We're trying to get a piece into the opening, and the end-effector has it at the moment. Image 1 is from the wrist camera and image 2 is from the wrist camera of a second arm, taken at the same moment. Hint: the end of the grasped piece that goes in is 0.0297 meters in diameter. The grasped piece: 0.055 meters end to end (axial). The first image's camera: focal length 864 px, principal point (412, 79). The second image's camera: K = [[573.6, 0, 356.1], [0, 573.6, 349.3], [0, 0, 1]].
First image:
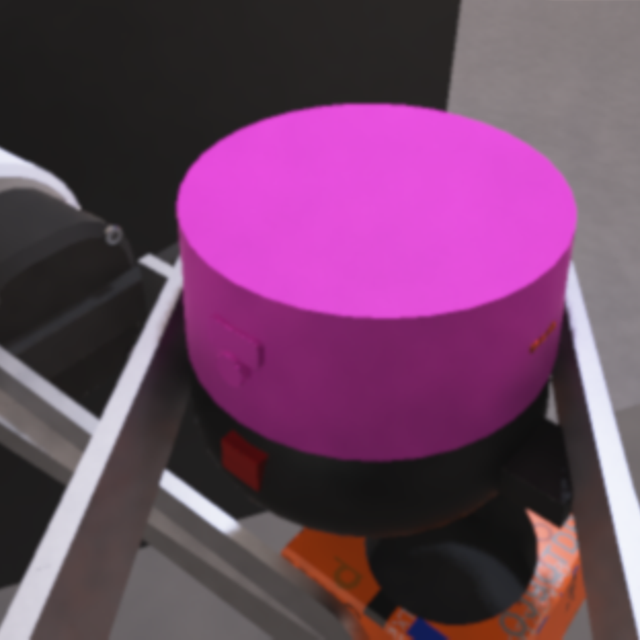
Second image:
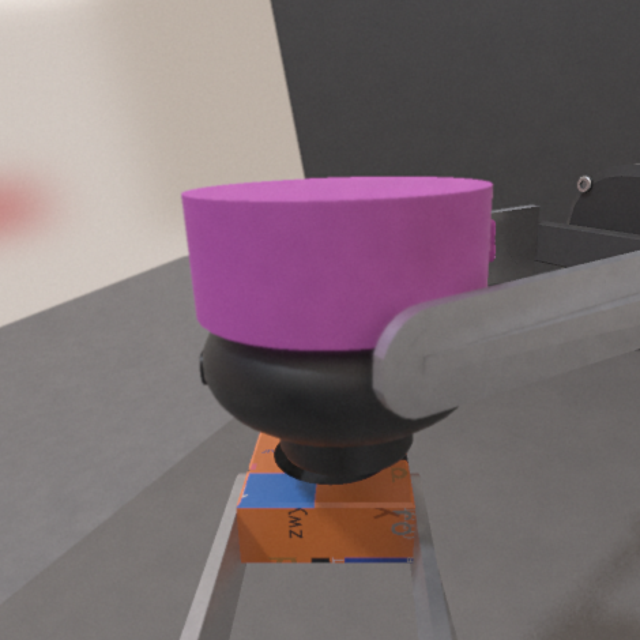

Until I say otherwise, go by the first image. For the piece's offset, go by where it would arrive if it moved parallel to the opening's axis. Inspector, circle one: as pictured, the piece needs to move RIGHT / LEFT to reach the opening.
Right
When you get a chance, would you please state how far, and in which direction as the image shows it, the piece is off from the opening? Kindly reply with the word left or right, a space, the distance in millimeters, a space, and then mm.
left 14.8 mm
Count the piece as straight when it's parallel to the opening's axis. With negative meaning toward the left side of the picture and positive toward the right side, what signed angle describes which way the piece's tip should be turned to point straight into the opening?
+2°
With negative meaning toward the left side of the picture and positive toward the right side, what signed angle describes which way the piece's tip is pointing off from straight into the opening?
-2°
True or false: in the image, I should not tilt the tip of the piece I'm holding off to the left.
True
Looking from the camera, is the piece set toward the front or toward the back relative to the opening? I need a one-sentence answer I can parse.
It is set toward the back.
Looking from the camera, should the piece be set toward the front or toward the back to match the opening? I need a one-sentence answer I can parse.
It should be set toward the front.
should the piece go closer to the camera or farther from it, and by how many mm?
closer to the camera, 5.6 mm
